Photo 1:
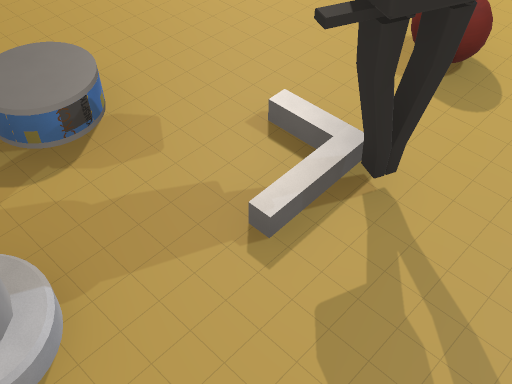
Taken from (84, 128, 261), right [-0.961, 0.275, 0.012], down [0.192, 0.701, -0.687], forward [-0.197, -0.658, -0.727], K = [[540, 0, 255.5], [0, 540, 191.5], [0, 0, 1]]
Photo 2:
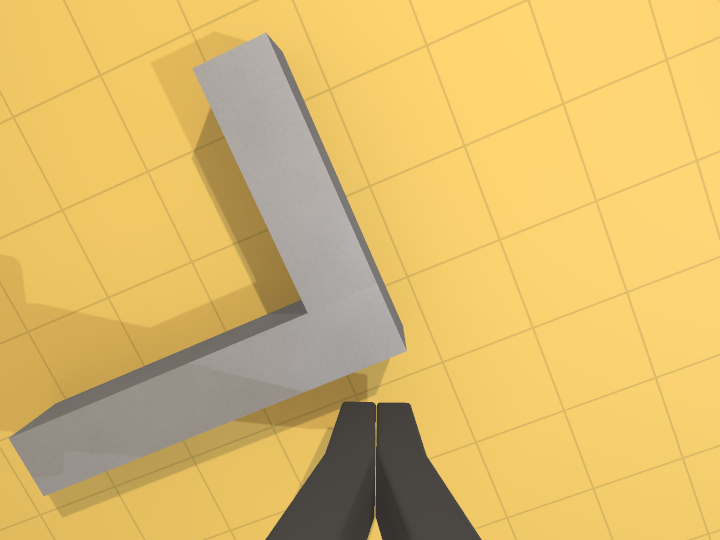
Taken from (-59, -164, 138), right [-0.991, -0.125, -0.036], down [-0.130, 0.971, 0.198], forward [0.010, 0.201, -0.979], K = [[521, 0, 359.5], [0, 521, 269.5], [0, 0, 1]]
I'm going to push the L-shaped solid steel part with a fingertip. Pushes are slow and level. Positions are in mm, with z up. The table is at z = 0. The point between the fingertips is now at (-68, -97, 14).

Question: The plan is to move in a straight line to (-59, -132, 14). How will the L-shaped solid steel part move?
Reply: It slides, and turns counterclockwise by about 20° (seen from above).

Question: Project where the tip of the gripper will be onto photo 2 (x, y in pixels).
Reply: (359, 296)

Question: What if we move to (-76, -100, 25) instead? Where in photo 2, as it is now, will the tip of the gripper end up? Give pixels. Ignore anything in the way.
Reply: (415, 447)

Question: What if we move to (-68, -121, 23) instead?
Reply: (389, 354)
